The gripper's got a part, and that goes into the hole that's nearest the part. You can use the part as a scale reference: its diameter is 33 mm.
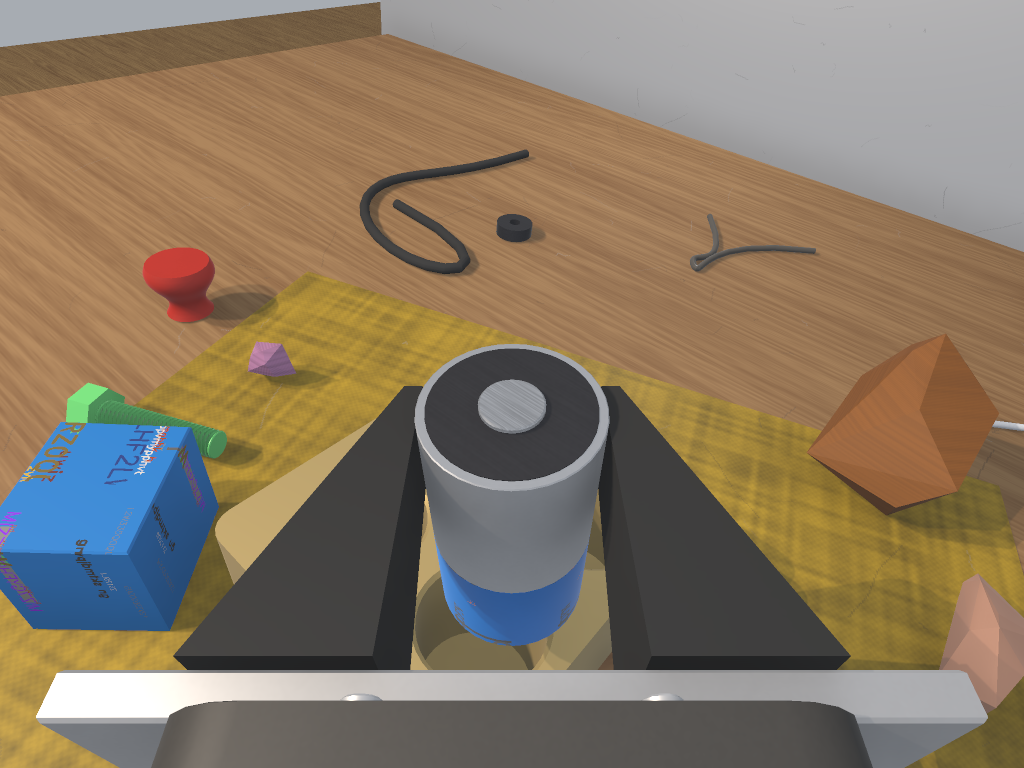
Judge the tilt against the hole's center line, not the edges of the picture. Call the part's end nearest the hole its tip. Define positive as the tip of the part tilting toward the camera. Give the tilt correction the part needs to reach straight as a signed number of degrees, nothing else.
5

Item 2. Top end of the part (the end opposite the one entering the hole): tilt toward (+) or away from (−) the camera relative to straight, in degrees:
5°

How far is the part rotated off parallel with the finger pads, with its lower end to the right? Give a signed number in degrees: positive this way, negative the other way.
0

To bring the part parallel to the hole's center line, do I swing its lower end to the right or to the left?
left

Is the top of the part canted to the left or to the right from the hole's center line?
left

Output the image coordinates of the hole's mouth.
[482, 619]

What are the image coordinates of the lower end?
[512, 577]

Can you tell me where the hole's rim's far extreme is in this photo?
[491, 562]

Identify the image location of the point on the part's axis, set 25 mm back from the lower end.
[512, 521]

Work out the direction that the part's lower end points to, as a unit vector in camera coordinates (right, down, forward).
[0.00, 0.69, 0.72]

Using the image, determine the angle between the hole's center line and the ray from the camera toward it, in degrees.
28°

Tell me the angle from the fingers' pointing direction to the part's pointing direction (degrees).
90°

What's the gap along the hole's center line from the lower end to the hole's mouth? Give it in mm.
21.7 mm

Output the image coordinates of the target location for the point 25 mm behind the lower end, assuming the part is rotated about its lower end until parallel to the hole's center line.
[522, 513]

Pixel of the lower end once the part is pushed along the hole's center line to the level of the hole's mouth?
[504, 622]
